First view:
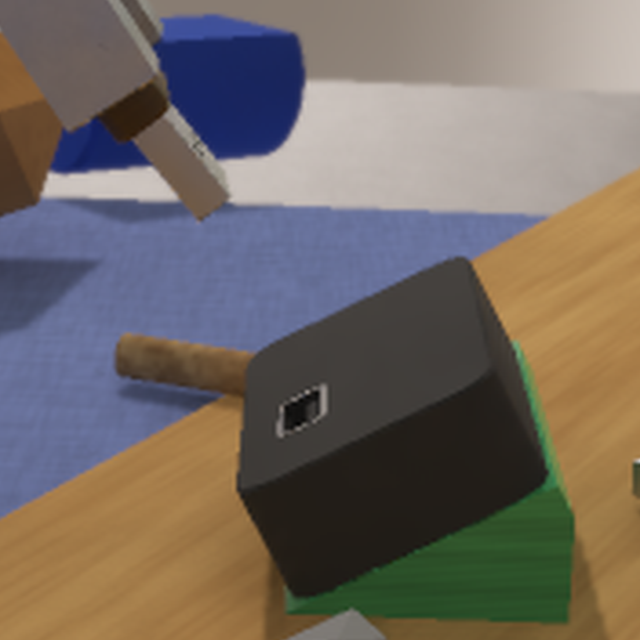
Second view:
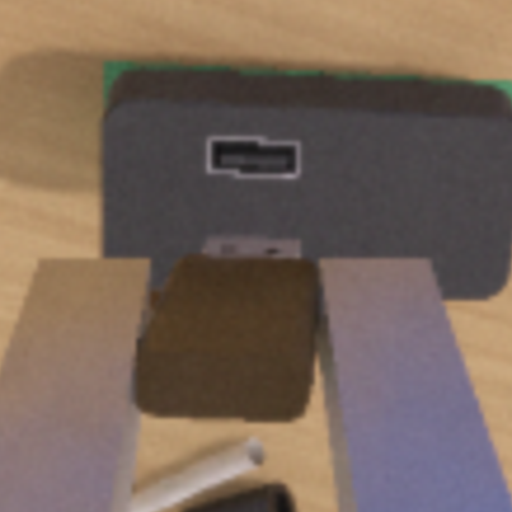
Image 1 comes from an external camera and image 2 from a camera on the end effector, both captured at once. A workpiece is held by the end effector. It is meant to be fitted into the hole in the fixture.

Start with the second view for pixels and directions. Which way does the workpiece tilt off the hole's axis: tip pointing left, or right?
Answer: Right
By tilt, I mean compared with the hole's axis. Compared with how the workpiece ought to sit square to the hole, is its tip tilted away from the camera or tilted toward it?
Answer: Away from the camera
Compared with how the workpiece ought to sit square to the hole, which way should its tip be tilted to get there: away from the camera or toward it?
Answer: Toward it
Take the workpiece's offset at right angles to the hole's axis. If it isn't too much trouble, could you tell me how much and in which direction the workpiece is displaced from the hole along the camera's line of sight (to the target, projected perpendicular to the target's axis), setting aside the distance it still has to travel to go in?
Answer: 2 mm away from the camera
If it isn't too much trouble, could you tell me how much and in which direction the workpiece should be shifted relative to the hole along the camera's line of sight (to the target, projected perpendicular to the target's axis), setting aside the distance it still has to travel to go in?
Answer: 2 mm toward the camera
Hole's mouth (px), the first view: [302, 410]
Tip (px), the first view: [213, 197]
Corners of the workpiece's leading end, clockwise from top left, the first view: [194, 196], [226, 172], [232, 198], [198, 223]
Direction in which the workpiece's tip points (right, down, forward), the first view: [0.60, 0.75, 0.29]
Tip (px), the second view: [253, 254]
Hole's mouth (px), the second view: [254, 157]
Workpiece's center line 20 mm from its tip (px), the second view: [241, 305]
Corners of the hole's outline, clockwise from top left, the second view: [211, 139], [299, 143], [296, 175], [210, 171]
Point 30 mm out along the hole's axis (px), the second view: [256, 255]
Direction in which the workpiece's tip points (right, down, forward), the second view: [0.06, -0.29, 0.96]
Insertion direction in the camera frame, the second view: [-0.02, -0.46, 0.89]
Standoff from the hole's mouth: 26 mm
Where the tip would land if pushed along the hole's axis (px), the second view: [252, 171]
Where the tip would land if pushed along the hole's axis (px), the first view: [319, 403]
